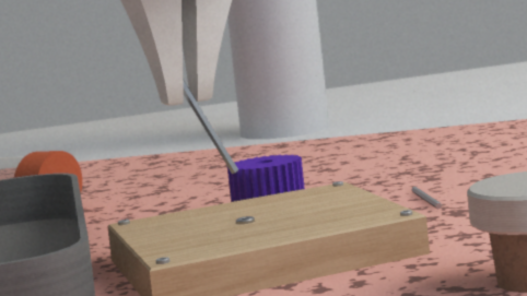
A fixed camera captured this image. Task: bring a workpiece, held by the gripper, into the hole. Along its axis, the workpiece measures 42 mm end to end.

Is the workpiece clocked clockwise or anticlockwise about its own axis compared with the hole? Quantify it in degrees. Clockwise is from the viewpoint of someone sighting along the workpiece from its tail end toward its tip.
Hard to tell from this view: somewhere between 0° and 60° anticlockwise. I'd look again from closer, or from another side.
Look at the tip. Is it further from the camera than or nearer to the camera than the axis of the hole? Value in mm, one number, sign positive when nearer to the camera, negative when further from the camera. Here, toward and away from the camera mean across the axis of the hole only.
-2.9
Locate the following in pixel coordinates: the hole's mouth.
(245, 218)
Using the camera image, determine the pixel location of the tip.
(235, 171)
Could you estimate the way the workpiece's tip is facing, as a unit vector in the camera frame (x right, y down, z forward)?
[0.48, 0.86, 0.16]
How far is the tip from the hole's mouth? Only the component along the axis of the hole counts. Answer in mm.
17.5 mm
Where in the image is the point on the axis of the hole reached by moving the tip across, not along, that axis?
(239, 172)
